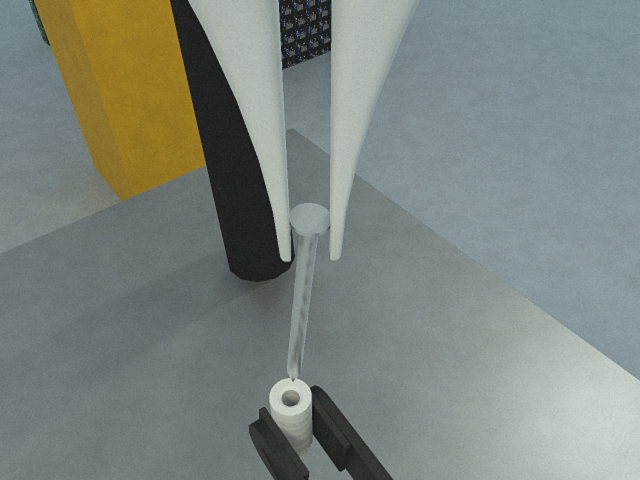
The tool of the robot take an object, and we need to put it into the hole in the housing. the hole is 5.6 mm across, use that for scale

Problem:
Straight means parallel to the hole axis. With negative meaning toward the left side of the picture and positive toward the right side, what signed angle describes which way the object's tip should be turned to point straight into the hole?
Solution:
+5°
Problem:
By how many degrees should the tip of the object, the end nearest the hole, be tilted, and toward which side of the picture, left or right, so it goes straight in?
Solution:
5° to the right
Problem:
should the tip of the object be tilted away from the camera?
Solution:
no
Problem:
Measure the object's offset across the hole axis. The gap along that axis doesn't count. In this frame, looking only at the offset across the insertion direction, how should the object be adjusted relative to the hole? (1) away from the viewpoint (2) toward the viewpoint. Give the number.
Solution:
2
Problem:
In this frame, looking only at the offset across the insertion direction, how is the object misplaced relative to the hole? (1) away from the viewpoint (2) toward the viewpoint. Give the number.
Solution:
1
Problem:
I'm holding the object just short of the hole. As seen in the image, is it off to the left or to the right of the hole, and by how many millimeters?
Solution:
To the right, 1.0 mm
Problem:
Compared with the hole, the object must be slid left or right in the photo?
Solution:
Left
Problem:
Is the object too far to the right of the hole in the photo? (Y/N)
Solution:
Y
